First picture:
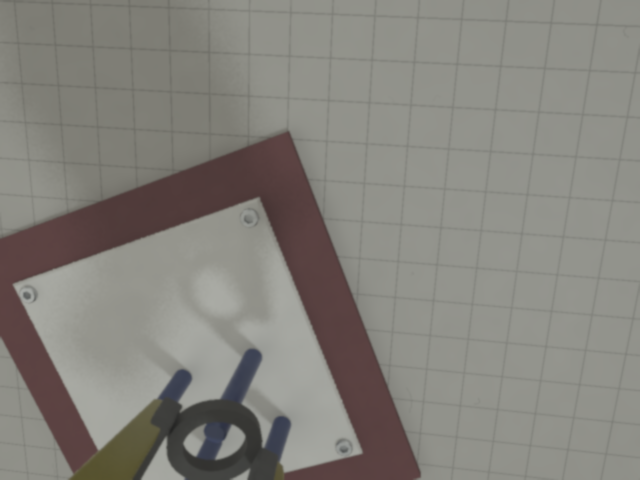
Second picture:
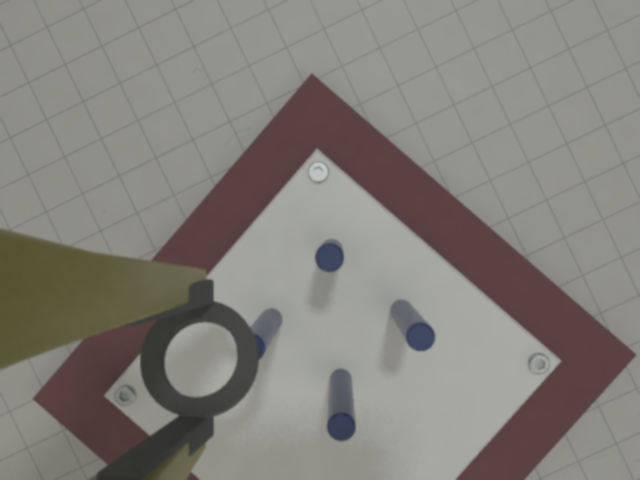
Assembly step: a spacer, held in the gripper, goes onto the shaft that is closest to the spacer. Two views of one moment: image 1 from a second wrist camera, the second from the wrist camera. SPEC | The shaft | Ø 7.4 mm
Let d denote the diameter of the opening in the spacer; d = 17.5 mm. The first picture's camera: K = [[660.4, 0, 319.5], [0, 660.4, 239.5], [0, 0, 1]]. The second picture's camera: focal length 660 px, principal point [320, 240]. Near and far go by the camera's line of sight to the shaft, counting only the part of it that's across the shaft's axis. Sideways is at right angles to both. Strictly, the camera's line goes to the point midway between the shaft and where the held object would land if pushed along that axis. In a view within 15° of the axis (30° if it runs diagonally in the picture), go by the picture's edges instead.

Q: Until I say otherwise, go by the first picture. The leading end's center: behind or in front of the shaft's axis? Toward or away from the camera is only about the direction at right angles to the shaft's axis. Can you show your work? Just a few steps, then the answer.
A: The first picture: leading end at [214, 435], shaft at [214, 433]
The second picture: leading end at [202, 360], shaft at [250, 348]
Let g be the gap along the axis, d the offset away from the first picture's camera, and s the offset to the right in the first picture
s ≈ 0.2 mm
In the first picture it looks 0.5 mm out along the axis: 0.6 g + 0.8 d = 0.5
In the second picture it looks 8.4 mm out along the axis: 0.23 g - 0.6 d - 0.77 s = 8.4
Solving: g = 13.1 mm, d = -9.2 mm
Answer: In front
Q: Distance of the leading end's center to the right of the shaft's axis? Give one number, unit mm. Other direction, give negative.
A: 0.2
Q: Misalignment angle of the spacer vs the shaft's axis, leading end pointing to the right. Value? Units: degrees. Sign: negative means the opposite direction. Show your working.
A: Leading end at [214, 435]
10 mm back along its center line: [216, 461]
If it were straight, that would be at [203, 457]
The difference has a component of 13.1 px to the right
At about 3.73 px/mm, that's 13.1 / 3.73 = 3.5 mm
Its back end leans asin(3.5 / 10) = 20° that way, so its leading end points to the left
Answer: -20
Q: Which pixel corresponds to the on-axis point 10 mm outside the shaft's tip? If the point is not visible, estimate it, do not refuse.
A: [204, 453]
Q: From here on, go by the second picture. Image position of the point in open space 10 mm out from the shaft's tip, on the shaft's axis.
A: [244, 356]
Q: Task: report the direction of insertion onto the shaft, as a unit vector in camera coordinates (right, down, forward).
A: [0.03, -0.02, 1.00]
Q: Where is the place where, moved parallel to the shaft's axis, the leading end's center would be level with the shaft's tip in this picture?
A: [213, 349]
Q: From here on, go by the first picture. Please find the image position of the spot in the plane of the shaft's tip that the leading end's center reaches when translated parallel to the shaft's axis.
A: [226, 410]
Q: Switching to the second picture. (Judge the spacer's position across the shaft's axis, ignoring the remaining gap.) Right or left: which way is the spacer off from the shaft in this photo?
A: It's off to the left.
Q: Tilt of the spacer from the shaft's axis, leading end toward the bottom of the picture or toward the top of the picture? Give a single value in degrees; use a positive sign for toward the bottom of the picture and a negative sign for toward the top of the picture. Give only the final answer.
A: 21
